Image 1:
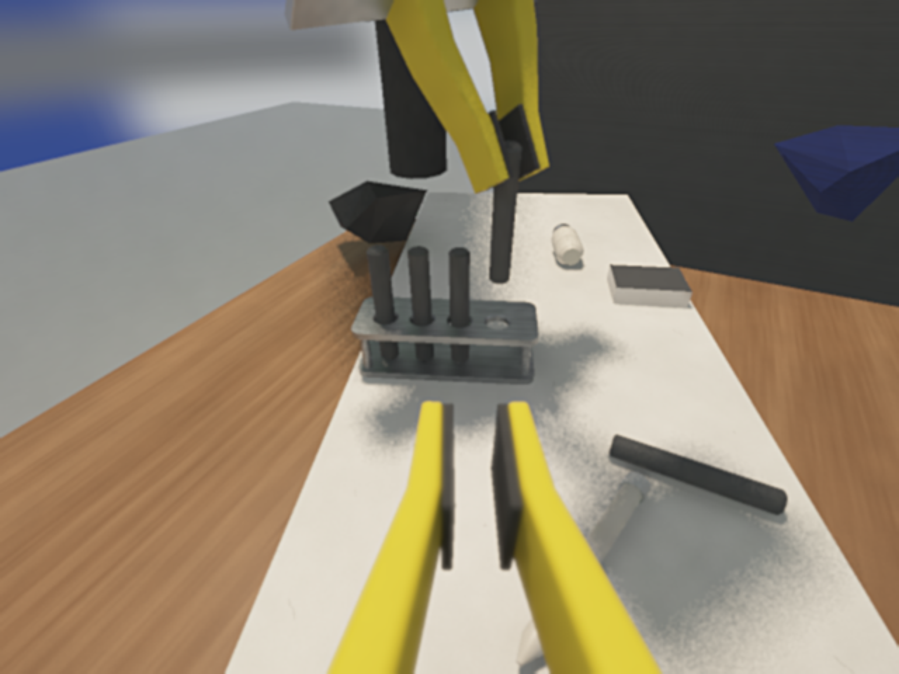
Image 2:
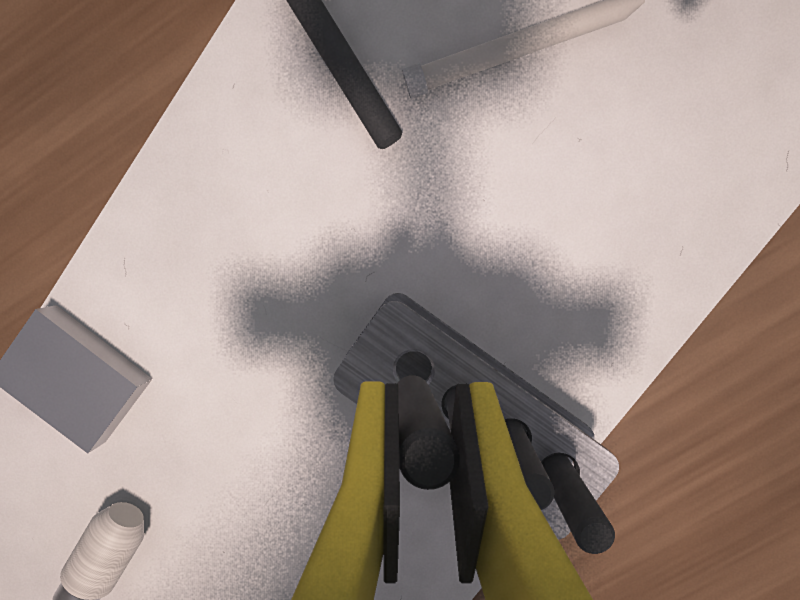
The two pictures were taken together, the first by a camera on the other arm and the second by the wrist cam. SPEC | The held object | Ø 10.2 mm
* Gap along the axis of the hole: 24 mm
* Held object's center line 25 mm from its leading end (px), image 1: (502, 234)
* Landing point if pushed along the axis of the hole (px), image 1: (497, 320)
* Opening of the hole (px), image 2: (413, 369)
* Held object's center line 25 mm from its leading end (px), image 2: (416, 411)
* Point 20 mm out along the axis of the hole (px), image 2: (412, 386)
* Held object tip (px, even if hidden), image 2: (412, 393)

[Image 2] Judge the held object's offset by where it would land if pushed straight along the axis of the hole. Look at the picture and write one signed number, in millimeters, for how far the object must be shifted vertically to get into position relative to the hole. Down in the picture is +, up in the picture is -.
-1 mm

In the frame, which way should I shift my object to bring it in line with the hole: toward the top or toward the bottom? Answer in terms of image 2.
top
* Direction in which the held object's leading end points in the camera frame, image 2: [-0.02, -0.01, 1.00]
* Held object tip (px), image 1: (499, 279)
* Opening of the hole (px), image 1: (497, 321)

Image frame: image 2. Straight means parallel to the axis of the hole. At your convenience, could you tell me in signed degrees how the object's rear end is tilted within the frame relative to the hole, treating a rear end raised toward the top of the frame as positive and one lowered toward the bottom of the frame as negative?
+6°

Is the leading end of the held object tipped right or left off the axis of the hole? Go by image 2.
Left

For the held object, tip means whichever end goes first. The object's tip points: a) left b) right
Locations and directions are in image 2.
a
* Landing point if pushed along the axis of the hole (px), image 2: (413, 371)
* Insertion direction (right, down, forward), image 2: [0.05, -0.12, 0.99]

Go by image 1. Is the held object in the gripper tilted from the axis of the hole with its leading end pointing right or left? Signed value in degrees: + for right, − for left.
-1

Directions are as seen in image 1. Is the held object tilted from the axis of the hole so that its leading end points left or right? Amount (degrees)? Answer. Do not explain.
1 degree left
